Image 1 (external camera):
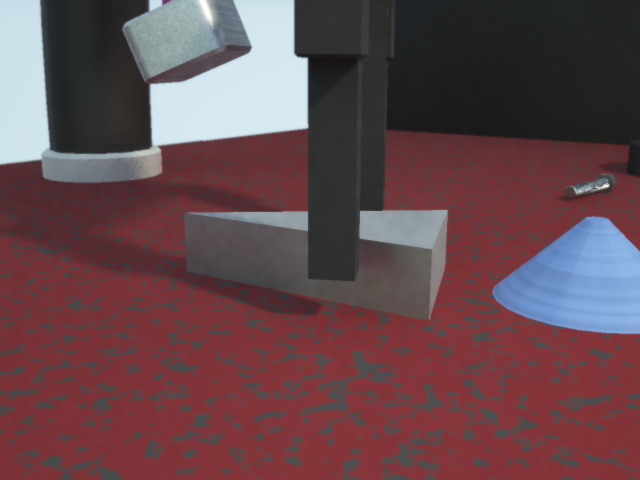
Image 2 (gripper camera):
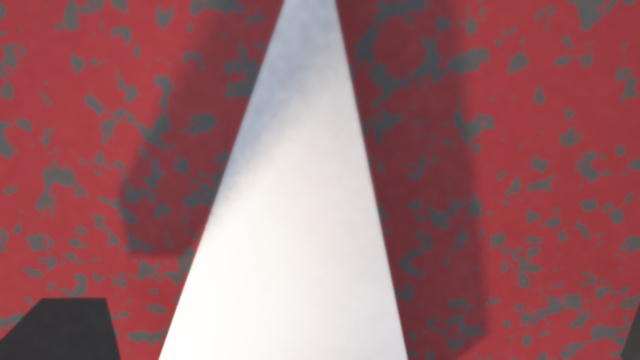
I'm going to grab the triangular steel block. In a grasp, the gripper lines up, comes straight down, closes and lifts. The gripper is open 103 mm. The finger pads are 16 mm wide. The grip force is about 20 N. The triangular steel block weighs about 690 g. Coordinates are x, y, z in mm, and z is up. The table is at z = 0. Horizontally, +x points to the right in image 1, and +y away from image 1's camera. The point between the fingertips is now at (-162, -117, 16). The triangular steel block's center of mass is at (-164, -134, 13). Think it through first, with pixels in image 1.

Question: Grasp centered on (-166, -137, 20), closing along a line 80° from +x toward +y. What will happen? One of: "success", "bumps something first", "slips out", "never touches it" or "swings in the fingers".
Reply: Open fingertips: (326, 274) and (362, 210)
Their height above the table: 20 mm
Way in: clear.
The fingers overlap it by 5 mm from their tips.
Width at the pads: 49 mm
Once gripped, the pads press on it about 20° from head-on.
Weight: about 690 g
Center of mass: (349, 253), 0 mm horizontally from the middle of where it's gripped
The pads can hold that.
Answer: success
